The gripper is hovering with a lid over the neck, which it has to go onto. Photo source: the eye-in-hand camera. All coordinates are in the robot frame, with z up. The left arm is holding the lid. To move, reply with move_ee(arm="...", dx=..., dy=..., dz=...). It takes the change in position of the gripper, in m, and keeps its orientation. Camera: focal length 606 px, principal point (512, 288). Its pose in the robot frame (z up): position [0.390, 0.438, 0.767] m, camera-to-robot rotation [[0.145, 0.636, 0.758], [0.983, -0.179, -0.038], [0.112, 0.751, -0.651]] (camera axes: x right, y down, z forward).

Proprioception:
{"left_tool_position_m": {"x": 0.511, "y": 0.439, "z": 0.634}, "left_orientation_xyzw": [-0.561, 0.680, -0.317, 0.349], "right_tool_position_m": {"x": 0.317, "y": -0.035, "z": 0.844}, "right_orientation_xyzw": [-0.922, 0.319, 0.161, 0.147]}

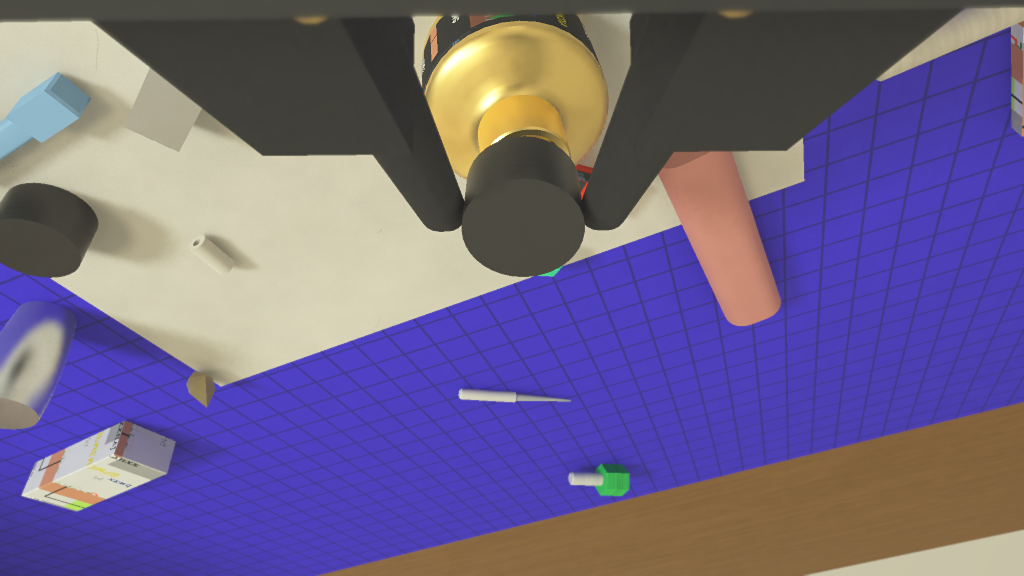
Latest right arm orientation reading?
[-0.922, 0.319, 0.161, 0.147]
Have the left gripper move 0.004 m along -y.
move_ee(arm="left", dx=0.000, dy=-0.004, dz=0.000)
